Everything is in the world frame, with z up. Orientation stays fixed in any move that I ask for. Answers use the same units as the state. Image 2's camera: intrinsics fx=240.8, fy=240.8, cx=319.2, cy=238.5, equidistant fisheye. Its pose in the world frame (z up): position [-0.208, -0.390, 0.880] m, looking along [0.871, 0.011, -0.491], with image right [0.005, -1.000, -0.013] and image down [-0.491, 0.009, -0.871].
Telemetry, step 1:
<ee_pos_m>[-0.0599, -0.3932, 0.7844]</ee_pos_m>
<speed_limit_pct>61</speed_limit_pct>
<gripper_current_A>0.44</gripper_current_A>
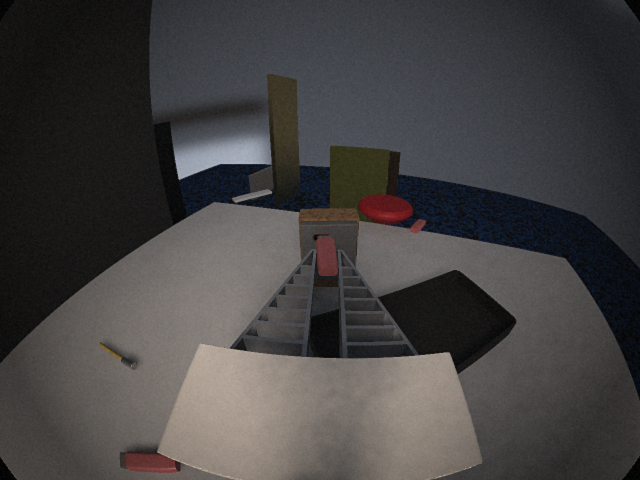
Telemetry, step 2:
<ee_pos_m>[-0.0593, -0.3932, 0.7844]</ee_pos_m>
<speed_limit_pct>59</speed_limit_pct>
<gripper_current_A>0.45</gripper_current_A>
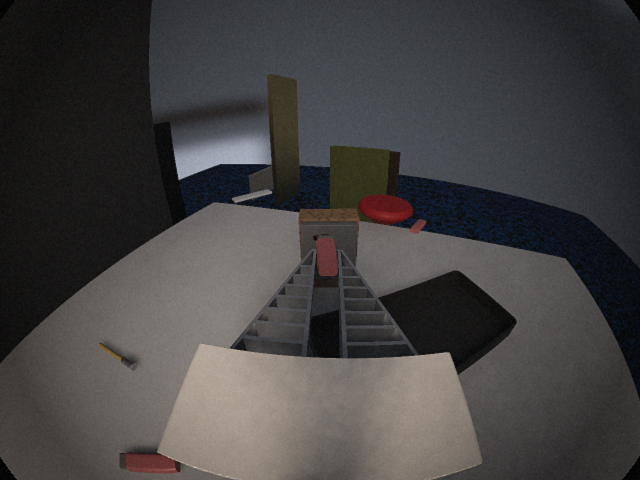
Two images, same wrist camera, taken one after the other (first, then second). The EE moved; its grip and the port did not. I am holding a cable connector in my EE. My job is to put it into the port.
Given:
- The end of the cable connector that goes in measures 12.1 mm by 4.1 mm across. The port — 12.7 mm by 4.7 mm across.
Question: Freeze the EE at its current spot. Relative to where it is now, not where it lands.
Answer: [0.0000, 0.0000, 0.0000]
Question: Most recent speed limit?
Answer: 59%
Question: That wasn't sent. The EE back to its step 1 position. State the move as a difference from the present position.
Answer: [-0.0006, 0.0000, 0.0000]
